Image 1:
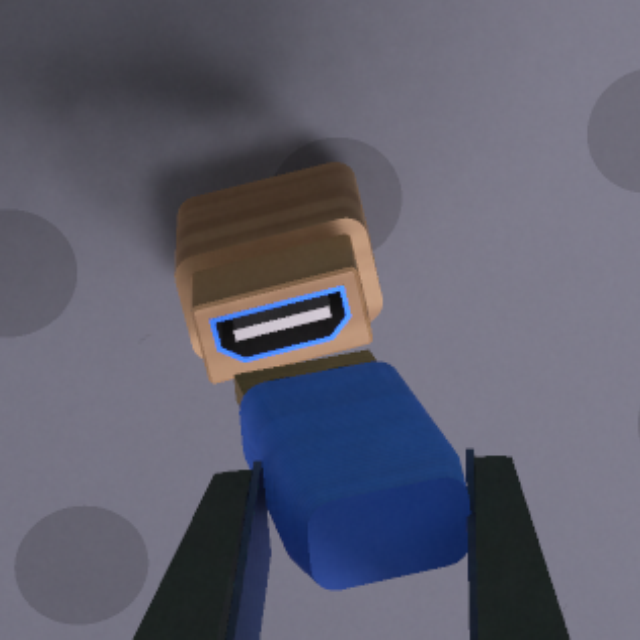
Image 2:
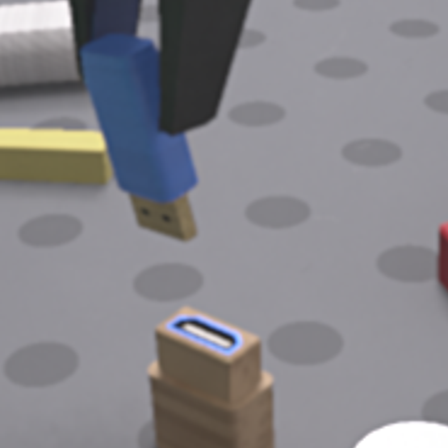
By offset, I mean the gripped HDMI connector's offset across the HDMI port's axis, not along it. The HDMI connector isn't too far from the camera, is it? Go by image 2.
No, it isn't.

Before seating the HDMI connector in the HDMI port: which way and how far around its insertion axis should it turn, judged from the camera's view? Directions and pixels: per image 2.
counterclockwise 8°

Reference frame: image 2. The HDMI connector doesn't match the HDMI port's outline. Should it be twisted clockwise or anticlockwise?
anticlockwise

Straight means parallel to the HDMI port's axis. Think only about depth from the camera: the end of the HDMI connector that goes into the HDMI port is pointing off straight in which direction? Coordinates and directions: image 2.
Toward the camera

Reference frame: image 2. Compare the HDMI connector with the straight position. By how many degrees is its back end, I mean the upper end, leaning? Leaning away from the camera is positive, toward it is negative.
+3°

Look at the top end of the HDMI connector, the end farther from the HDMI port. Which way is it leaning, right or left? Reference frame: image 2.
Left

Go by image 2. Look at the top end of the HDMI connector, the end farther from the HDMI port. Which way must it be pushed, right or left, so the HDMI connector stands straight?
Right

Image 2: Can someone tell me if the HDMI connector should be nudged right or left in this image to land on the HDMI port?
It should be nudged right.

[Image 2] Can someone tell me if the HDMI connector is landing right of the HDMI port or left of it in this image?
It's landing left of it.

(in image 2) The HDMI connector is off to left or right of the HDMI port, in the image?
Left
